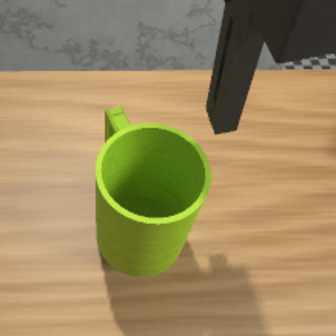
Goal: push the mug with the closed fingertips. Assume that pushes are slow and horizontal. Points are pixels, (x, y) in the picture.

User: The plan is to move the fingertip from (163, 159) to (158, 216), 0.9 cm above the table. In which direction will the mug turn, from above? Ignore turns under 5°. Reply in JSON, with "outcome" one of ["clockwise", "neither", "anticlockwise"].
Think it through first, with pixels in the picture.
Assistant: In the picture, it goes mostly down.
The center of mass is at (140, 202). Projected to the push's height, it's at (136, 222).
The push's line passes right of the center of mass.
Pushing down, right of the center of mass, turns it clockwise.
Answer: {"outcome": "clockwise"}
